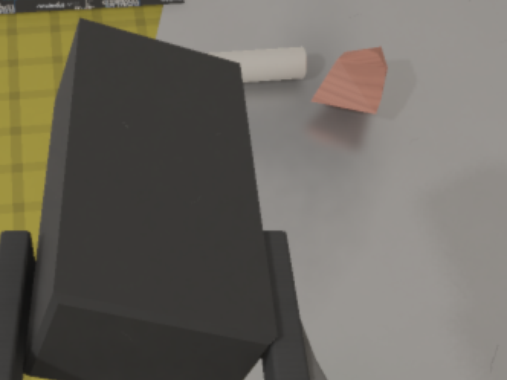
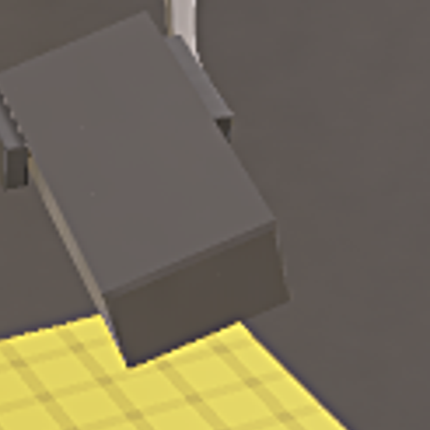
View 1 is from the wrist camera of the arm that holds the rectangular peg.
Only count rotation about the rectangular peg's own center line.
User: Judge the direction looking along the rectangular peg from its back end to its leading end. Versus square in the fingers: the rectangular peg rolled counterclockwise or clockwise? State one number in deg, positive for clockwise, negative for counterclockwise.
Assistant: 18
